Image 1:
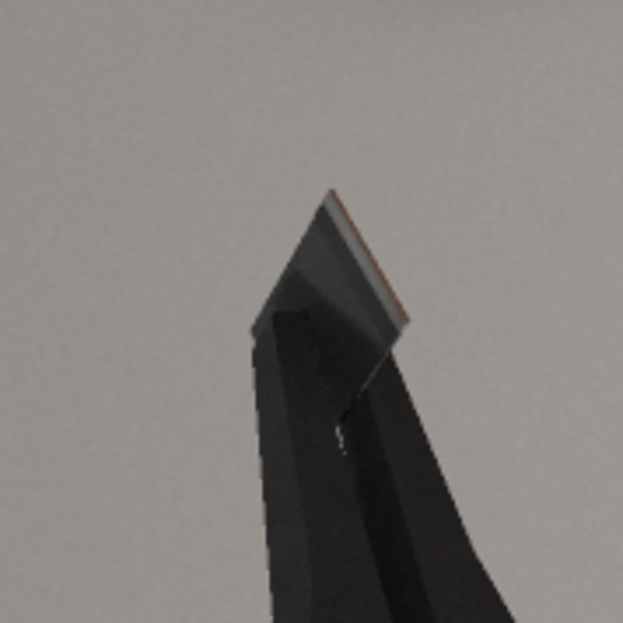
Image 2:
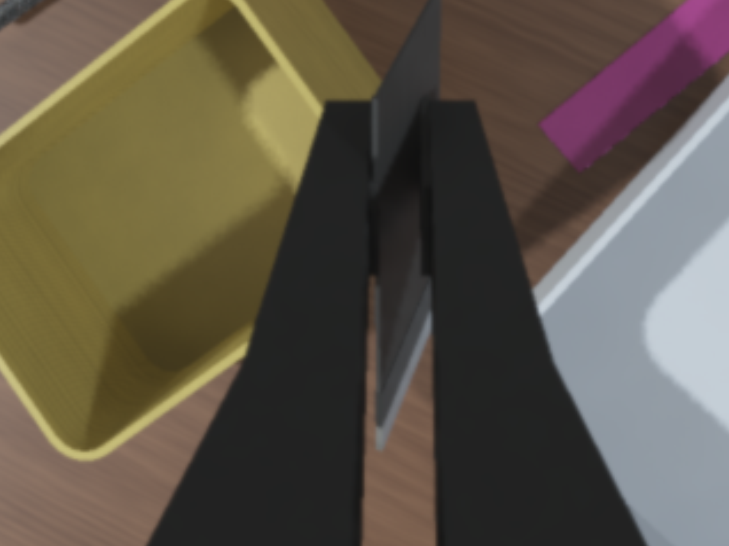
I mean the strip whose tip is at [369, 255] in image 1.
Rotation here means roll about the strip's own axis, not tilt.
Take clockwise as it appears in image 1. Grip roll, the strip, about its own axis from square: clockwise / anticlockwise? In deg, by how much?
anticlockwise, 17 degrees
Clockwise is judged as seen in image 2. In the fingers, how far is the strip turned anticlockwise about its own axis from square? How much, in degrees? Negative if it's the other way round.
-17
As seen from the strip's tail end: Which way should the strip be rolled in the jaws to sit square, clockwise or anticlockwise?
anticlockwise
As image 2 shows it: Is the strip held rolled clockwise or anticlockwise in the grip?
clockwise
